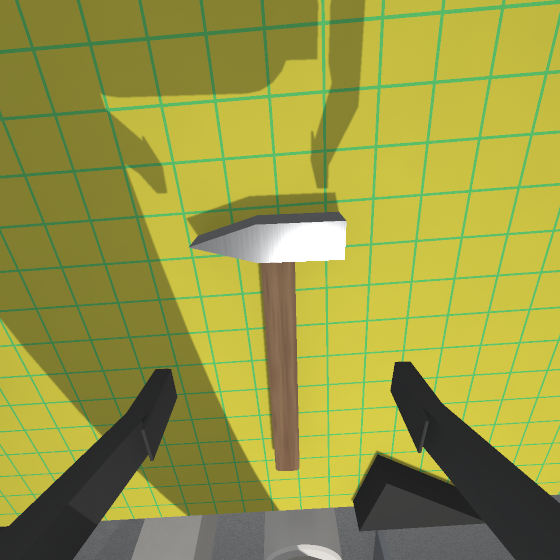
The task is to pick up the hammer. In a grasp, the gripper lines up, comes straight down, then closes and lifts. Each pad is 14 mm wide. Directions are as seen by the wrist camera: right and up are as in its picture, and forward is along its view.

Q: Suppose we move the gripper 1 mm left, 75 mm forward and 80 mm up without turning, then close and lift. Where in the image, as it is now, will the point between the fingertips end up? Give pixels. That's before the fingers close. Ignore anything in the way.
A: [280, 208]

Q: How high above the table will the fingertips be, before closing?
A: 10 mm

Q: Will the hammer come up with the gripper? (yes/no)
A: no

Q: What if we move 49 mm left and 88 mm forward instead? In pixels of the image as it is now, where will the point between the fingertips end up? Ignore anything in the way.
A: [206, 336]

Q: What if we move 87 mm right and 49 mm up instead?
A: [521, 245]
